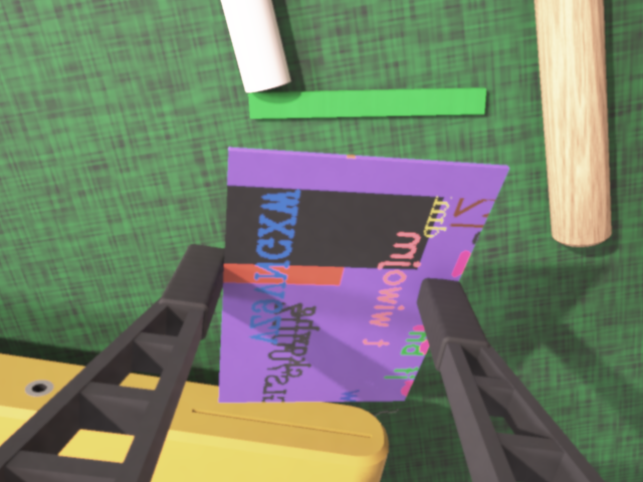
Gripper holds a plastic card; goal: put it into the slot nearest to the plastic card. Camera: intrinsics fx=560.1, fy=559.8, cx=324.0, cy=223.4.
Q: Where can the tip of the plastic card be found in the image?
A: (313, 400)
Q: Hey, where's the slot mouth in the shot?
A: (282, 423)
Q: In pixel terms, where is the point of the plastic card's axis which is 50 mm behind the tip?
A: (342, 285)
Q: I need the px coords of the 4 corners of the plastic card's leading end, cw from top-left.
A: (223, 400), (399, 398), (399, 401), (223, 403)
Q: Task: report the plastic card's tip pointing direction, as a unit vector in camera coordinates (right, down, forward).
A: [-0.15, 0.74, 0.66]
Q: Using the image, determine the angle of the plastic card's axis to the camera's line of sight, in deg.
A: 31°
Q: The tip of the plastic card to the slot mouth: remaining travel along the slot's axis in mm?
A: 12.2 mm
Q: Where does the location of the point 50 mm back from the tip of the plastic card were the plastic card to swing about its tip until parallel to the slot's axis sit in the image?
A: (348, 243)
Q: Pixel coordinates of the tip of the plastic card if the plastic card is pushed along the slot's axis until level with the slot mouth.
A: (306, 434)
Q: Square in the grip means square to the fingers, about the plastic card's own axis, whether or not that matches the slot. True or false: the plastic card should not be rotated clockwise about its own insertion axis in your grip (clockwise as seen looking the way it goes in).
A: False
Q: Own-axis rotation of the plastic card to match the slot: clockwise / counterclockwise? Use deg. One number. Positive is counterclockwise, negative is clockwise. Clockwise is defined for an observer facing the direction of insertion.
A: -8
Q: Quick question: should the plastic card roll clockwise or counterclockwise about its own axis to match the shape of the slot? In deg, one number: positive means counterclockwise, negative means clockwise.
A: -8
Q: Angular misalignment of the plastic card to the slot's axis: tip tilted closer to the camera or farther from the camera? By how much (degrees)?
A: farther, 21°
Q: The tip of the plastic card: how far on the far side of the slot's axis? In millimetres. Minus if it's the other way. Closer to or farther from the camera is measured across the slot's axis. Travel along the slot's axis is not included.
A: -2.3
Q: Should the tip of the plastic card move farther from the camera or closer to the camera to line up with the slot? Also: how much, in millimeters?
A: farther, 2.3 mm
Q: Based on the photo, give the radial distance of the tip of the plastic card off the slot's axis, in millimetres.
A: 7.8 mm
